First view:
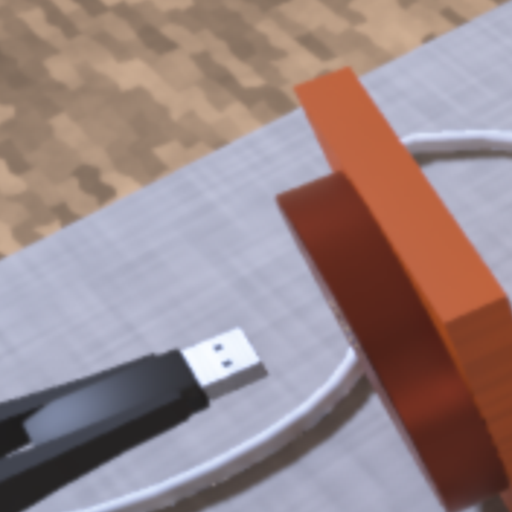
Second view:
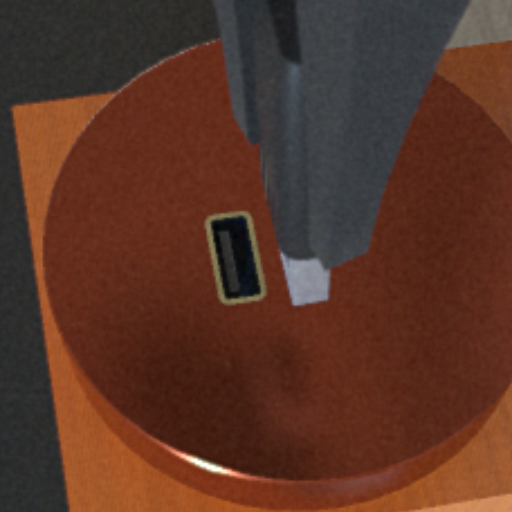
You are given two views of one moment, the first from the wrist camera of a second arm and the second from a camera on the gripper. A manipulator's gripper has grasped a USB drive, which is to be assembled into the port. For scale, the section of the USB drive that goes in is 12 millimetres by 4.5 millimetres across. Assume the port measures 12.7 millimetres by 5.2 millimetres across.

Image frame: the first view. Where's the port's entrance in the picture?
(346, 328)

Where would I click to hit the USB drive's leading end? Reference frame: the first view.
(255, 351)

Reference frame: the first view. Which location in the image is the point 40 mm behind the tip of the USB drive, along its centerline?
(46, 440)

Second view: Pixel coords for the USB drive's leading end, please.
(300, 261)

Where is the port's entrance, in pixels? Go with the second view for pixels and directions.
(235, 257)

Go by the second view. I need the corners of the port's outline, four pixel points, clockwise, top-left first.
(209, 220), (245, 215), (261, 294), (225, 300)

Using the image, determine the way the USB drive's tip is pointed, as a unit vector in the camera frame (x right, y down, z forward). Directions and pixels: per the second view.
[0.00, 0.32, 0.95]

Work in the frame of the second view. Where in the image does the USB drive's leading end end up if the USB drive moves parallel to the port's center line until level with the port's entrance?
(294, 322)

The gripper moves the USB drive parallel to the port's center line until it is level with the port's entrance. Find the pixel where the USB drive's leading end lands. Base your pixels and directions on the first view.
(337, 316)

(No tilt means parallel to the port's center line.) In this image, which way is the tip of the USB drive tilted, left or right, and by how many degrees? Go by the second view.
Right, 3 degrees

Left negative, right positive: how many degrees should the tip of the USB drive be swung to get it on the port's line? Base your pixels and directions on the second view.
-3°

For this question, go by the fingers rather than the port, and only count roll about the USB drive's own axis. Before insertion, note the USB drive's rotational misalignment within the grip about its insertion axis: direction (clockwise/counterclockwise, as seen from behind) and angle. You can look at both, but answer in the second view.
Clockwise, 15°

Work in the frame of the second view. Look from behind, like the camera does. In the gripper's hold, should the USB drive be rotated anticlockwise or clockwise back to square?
It should be rotated anticlockwise by 15 degrees.

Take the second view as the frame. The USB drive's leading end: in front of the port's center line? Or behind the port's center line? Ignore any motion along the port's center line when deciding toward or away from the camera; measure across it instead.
In front

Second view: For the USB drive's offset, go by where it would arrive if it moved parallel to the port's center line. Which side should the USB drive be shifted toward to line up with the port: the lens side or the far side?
the far side

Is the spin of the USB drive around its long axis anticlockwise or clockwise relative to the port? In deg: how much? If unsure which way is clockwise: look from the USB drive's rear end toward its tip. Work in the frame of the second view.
Anticlockwise, 1 degree

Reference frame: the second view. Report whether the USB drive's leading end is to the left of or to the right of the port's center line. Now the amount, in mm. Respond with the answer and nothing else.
Right, 8.6 mm

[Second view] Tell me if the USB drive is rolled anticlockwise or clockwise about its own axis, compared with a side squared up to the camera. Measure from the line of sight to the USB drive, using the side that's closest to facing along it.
Anticlockwise

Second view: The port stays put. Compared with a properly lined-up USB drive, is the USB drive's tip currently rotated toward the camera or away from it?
The tip is rotated 2° toward the camera.

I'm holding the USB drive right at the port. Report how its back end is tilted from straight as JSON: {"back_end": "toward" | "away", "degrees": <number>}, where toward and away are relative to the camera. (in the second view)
{"back_end": "away", "degrees": 2}
